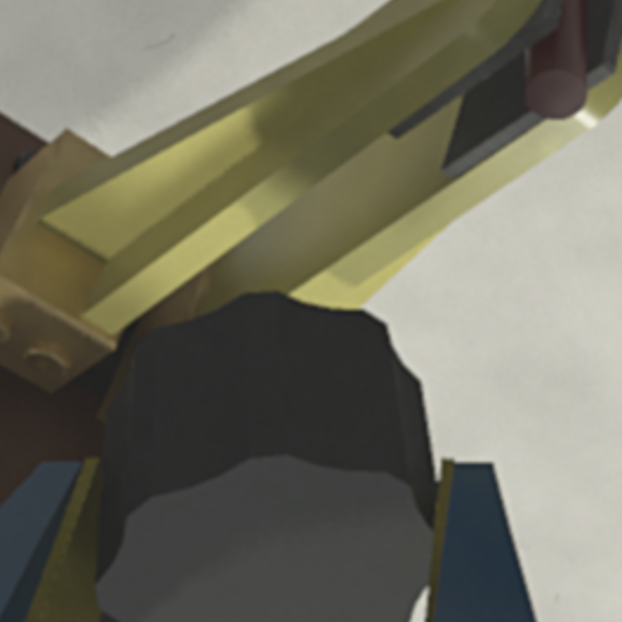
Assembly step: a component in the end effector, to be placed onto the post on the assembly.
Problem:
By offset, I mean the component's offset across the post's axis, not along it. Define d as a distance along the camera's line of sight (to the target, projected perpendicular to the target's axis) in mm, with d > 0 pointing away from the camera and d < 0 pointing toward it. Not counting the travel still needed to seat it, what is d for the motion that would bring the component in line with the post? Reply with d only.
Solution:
-33

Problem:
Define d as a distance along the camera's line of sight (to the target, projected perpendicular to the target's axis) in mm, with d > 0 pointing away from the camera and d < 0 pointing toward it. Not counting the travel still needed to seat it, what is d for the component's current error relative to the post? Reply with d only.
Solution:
33

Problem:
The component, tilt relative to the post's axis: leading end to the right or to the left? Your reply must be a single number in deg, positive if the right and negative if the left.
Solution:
-11.0
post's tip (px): (556, 95)
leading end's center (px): (267, 404)
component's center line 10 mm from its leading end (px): (271, 486)
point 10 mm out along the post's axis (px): (555, 166)
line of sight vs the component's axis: 46.2 degrees
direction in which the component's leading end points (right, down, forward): [-0.19, -0.56, 0.81]
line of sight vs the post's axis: 36.1 degrees
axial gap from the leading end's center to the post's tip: 9 mm
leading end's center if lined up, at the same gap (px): (555, 158)
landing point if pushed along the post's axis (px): (281, 336)
